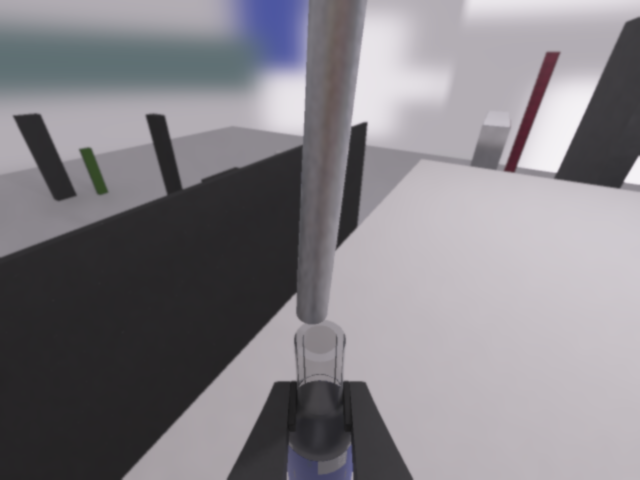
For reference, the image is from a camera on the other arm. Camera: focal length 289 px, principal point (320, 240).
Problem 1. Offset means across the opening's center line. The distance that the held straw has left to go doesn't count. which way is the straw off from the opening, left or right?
left
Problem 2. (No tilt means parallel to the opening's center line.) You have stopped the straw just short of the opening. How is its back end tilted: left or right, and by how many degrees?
Right, 4°
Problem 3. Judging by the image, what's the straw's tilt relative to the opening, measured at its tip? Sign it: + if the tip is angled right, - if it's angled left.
-4°
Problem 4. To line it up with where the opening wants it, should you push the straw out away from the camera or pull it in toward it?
Pull in
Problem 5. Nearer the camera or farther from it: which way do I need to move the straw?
Nearer the camera.
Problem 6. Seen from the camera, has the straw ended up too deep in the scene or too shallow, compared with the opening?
Too deep
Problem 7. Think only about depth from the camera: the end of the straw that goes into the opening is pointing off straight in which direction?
Away from the camera
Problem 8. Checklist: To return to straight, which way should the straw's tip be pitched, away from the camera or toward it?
The tip should be pitched 2° toward the camera.
